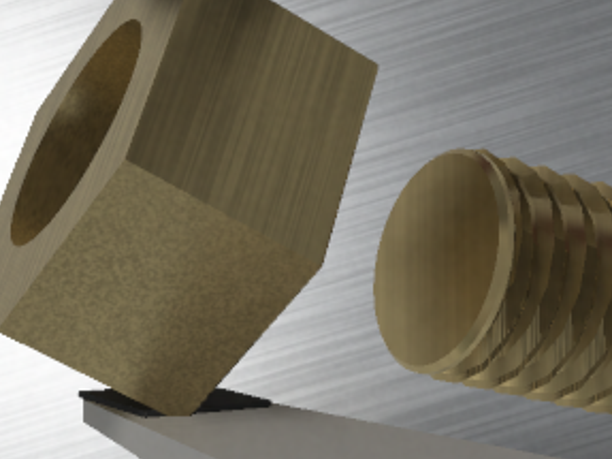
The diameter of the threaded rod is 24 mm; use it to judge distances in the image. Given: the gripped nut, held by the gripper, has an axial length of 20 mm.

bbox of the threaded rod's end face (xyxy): [373, 153, 498, 365]
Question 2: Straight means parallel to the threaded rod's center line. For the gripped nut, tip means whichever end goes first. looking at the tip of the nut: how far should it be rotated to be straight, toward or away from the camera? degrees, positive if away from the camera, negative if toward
+5.1°
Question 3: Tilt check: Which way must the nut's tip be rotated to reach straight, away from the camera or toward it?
The tip must be rotated 5.1° away from the camera.
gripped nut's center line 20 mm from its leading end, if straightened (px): [64, 182]
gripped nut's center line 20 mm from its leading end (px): [77, 133]
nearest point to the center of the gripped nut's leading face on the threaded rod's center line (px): [286, 223]
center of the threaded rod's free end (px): [432, 258]
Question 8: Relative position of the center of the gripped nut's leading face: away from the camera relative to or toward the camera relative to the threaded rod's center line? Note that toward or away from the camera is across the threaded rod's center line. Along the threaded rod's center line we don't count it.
away
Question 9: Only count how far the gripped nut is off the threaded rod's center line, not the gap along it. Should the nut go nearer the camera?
Yes
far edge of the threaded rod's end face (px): [378, 246]
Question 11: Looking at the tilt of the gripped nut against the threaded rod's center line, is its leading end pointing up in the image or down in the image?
down
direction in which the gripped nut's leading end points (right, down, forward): [0.84, 0.45, 0.29]
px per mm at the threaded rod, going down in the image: 10.0
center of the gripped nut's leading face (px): [247, 226]
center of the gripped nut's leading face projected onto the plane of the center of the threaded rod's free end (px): [388, 259]
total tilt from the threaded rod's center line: 15.2 degrees
